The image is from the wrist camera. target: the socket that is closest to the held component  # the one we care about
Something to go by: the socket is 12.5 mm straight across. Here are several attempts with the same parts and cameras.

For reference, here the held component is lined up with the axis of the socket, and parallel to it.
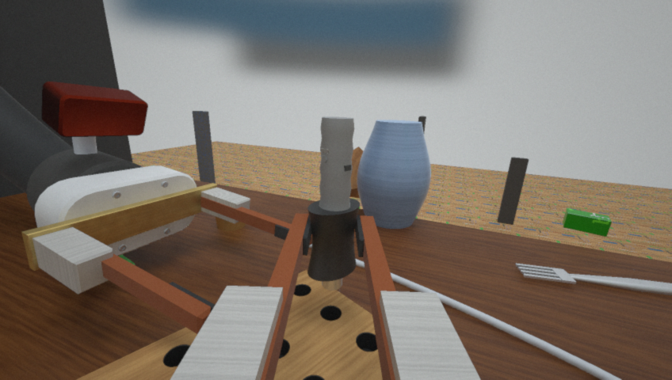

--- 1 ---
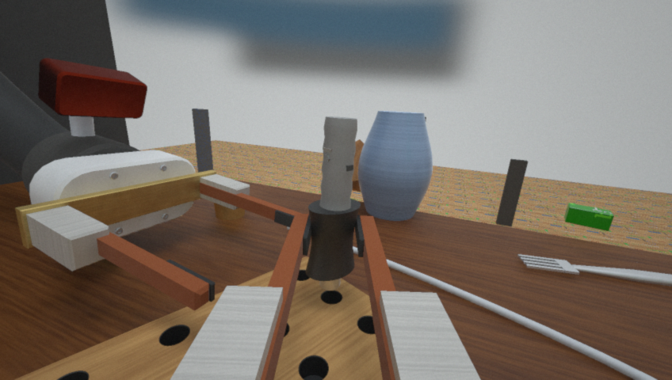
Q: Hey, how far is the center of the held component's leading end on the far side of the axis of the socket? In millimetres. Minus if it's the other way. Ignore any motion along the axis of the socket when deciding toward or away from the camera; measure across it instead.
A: -0.2
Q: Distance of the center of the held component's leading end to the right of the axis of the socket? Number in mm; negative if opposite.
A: -1.5
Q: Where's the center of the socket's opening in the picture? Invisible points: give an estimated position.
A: (331, 296)
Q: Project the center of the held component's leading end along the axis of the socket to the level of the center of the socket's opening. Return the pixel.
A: (329, 296)
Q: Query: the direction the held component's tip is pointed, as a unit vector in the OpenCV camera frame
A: [-0.07, 0.95, 0.29]

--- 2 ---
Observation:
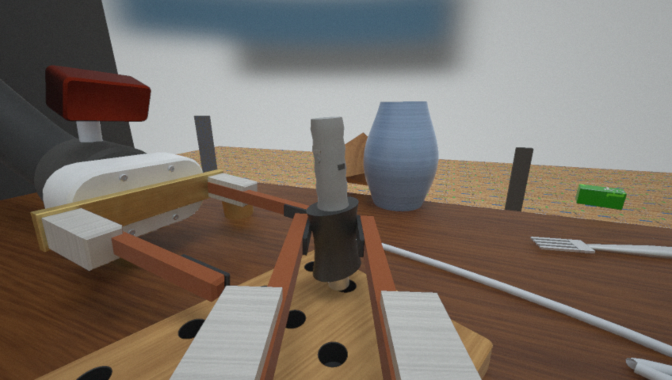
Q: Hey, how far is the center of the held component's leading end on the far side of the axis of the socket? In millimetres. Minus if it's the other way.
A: -1.9
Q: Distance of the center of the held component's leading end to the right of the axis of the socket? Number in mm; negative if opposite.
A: -3.9
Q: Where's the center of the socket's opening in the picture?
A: (345, 285)
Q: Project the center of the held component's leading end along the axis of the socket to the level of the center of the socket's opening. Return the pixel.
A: (338, 287)
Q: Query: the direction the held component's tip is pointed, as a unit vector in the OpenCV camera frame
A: [0.07, 0.95, 0.30]

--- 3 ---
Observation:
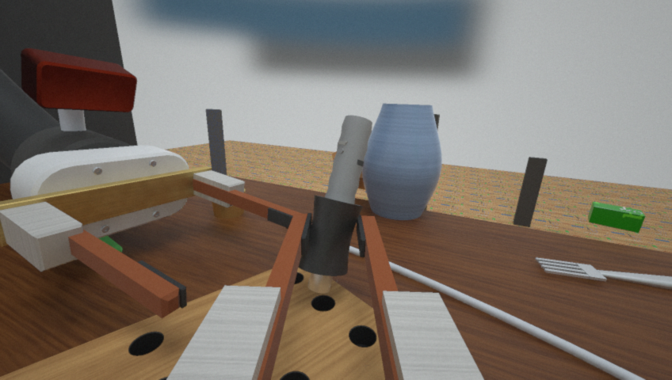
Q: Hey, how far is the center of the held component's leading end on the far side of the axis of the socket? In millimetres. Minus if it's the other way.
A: 3.0
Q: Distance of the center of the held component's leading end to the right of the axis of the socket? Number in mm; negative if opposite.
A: -2.8
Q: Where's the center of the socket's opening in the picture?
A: (323, 303)
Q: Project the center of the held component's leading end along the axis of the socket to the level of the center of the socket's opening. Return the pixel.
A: (318, 299)
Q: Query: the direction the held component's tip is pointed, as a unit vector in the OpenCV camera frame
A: [-0.23, 0.97, -0.02]

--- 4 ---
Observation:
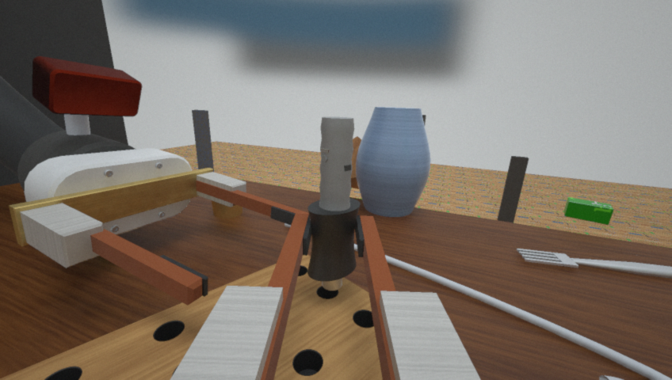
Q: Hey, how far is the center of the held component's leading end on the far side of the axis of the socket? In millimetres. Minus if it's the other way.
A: -0.2
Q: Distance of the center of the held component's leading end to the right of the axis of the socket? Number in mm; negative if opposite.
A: 2.4
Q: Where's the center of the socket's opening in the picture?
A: (327, 291)
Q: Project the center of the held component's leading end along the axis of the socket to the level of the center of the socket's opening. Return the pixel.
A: (331, 292)
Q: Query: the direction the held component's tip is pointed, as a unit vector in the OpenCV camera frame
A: [-0.03, 0.95, 0.30]

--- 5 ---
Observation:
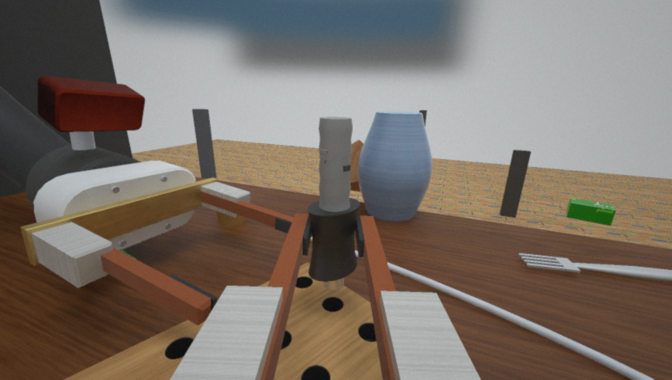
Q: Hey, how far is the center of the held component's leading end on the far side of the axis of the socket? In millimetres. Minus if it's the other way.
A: 0.0
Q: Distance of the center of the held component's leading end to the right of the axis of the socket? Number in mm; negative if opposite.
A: 0.0
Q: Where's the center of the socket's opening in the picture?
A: (332, 304)
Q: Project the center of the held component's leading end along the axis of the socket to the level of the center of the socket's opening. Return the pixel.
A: (332, 304)
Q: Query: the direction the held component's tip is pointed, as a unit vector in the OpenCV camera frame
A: [-0.02, 0.95, 0.31]

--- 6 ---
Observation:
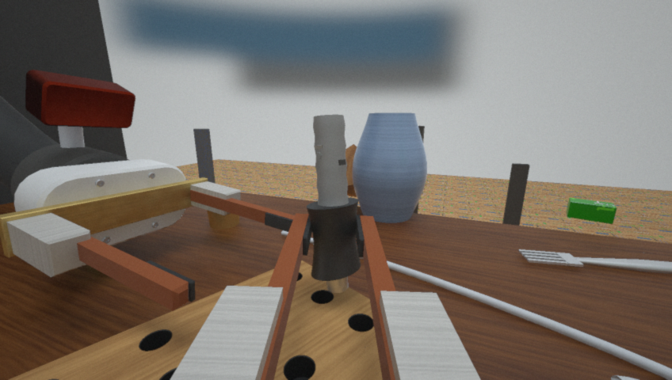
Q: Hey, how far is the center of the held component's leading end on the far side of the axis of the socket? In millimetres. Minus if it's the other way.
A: 0.2
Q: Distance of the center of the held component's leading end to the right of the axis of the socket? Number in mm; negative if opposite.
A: 8.7
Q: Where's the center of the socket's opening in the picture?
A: (322, 296)
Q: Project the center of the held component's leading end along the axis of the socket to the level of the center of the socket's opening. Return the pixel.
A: (337, 296)
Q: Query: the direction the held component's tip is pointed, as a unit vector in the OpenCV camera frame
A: [0.05, 0.98, 0.17]

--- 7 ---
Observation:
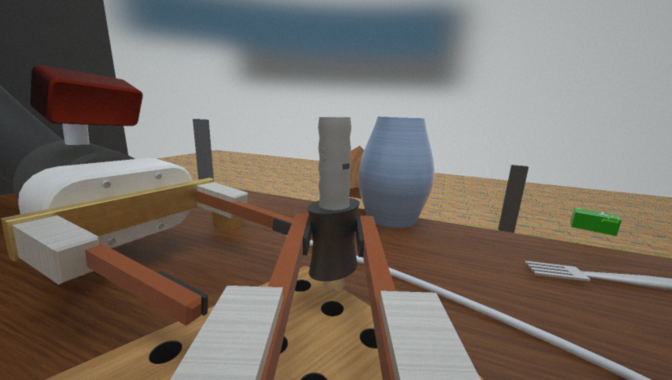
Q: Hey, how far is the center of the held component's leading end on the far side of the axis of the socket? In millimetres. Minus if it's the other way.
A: 7.4
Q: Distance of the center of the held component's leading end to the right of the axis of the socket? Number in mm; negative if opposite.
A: 0.3
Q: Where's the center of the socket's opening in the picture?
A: (332, 308)
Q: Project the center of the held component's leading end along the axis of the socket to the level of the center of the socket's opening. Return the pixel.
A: (333, 299)
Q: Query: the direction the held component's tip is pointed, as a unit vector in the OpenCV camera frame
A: [-0.01, 0.96, 0.27]
